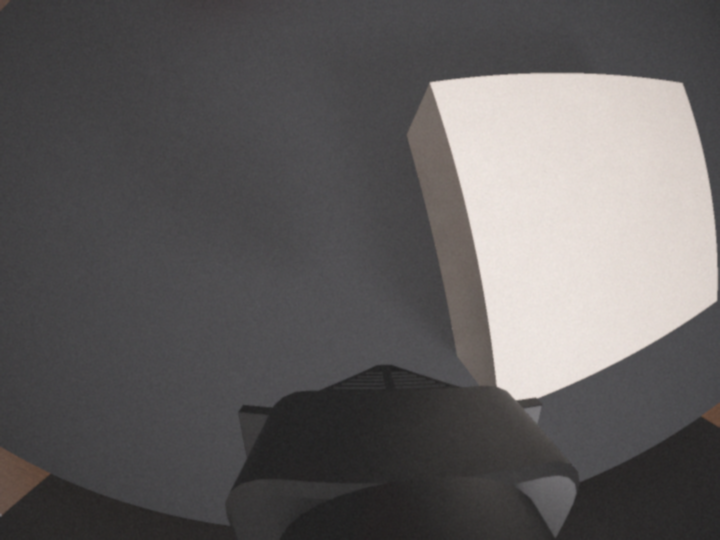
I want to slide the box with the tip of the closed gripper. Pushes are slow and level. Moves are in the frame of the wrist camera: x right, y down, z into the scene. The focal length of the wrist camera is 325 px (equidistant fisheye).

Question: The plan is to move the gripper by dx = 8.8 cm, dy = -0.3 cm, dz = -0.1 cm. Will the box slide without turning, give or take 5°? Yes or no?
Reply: No

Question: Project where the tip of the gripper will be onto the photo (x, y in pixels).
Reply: (547, 355)

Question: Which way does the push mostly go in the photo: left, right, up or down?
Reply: right

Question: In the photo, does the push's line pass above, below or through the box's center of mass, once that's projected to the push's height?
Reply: Below it

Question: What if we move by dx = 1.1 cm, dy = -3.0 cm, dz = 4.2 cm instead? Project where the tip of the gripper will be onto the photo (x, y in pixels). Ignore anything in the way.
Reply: (398, 301)

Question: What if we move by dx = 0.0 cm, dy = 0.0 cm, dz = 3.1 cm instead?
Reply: (380, 355)

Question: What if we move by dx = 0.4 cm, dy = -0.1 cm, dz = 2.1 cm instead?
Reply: (388, 357)

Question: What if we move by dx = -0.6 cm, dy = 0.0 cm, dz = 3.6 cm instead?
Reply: (368, 352)

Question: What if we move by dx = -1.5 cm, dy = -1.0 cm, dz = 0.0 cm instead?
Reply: (353, 351)

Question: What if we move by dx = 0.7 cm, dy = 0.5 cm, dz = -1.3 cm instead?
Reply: (402, 389)

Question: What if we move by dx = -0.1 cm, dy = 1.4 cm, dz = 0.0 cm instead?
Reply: (381, 398)

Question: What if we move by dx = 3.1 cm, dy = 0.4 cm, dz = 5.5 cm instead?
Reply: (424, 351)
